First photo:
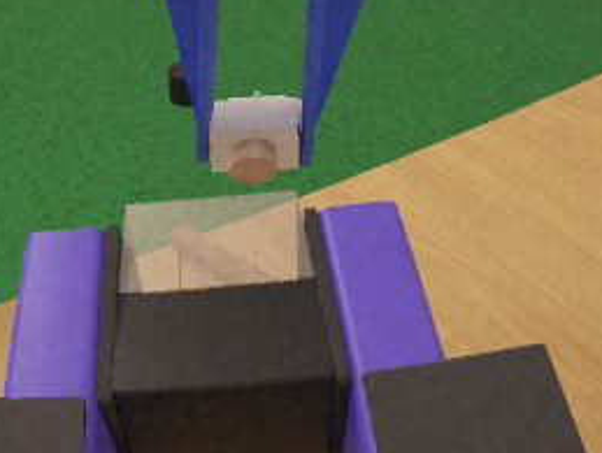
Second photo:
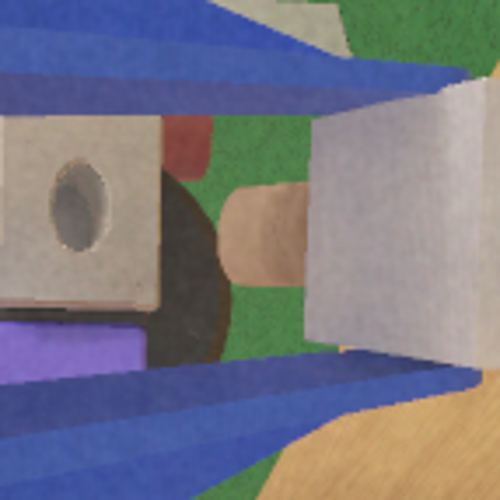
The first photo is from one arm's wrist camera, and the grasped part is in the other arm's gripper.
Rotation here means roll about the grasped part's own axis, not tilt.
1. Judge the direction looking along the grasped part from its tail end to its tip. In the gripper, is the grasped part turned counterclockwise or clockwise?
Clockwise

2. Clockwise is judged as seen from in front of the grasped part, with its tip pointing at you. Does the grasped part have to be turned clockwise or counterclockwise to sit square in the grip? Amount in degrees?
6° clockwise

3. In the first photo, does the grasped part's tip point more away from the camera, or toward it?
Toward
